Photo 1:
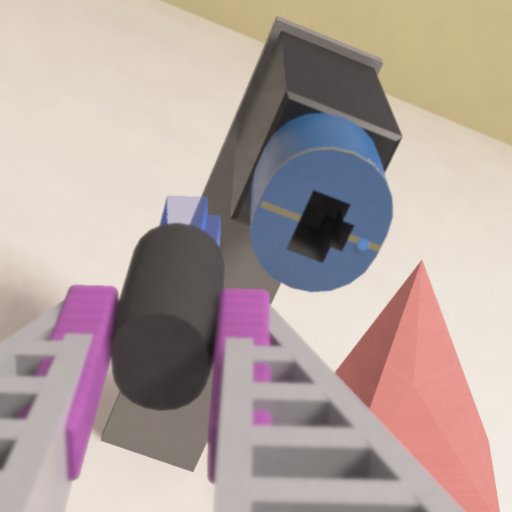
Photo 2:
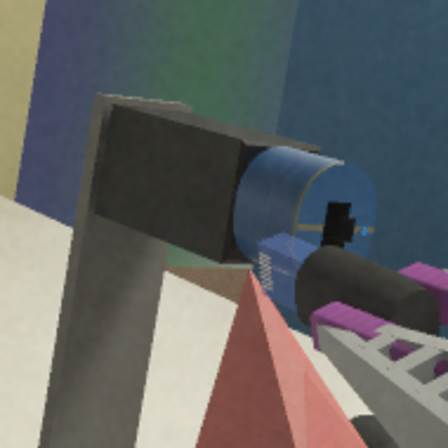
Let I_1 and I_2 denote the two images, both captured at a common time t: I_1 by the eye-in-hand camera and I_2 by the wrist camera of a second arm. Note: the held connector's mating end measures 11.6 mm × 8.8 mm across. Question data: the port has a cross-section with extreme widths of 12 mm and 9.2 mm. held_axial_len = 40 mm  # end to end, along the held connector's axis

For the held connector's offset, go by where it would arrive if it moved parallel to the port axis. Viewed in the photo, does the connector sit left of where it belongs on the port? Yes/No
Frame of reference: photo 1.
Yes

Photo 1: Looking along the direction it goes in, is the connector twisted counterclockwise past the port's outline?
Yes.

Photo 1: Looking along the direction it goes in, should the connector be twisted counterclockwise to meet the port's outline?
No.

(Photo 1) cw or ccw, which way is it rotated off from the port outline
ccw

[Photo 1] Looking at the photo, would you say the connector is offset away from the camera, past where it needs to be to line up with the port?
No

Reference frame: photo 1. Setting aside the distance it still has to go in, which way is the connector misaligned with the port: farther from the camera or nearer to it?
Nearer

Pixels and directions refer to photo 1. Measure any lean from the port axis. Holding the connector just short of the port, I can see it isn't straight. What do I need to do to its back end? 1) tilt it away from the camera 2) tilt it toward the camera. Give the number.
2

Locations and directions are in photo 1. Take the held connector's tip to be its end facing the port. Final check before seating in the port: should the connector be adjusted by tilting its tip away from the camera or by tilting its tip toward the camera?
It should be adjusted by tilting its tip 3° away from the camera.

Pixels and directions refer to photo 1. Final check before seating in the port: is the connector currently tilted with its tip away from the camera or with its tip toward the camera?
It is tilted with its tip 3° toward the camera.
